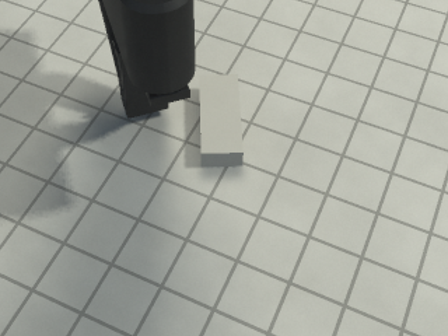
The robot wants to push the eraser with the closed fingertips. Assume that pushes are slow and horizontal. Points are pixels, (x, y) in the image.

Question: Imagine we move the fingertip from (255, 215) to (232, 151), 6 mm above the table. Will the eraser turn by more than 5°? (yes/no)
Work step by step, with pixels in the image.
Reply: In the image, it goes mostly up.
The center of mass is at (220, 119).
The push's line passes through the center of mass.
Pushing up, through the center of mass, slides it with almost no turn.
Answer: no
